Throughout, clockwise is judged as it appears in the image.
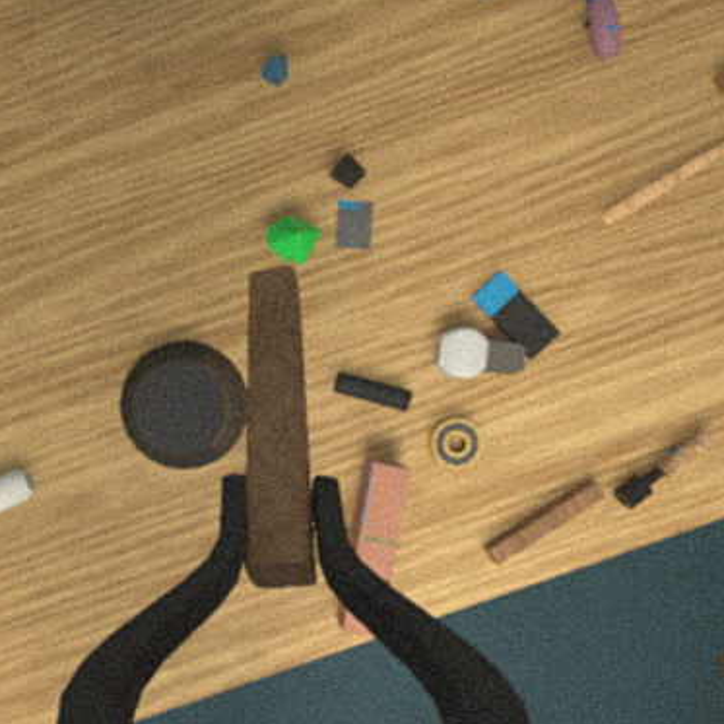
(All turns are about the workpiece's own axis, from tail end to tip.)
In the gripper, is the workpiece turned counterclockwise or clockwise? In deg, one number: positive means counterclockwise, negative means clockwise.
13.2

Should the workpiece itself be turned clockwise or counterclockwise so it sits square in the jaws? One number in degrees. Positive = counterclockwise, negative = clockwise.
-13.2
